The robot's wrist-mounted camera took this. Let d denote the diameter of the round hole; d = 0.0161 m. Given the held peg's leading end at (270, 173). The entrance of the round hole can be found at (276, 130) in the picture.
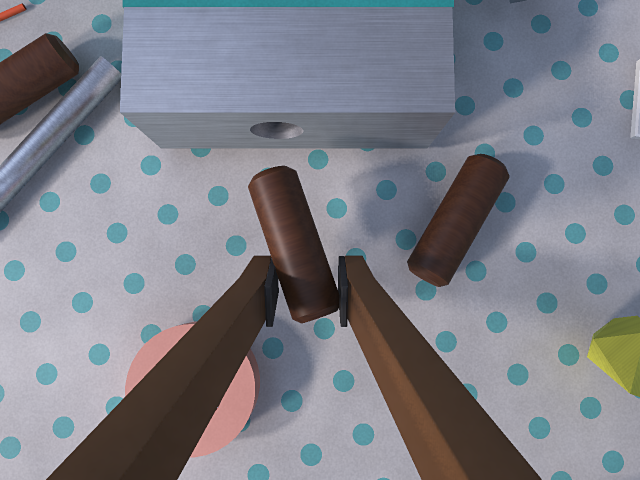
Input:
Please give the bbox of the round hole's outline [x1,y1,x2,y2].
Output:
[249, 121, 303, 138]

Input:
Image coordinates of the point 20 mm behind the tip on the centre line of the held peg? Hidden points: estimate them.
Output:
(291, 236)

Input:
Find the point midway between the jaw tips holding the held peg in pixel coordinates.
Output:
(308, 274)

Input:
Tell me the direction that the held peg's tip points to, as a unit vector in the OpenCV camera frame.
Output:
[-0.33, -0.94, 0.10]

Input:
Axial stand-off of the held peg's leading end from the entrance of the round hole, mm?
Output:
13.5 mm

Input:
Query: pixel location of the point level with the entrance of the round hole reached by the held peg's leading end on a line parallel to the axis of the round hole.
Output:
(270, 129)

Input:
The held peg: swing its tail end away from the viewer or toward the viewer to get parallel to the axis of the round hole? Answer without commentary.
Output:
away

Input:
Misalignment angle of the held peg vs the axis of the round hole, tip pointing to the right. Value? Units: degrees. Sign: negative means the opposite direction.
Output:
-19
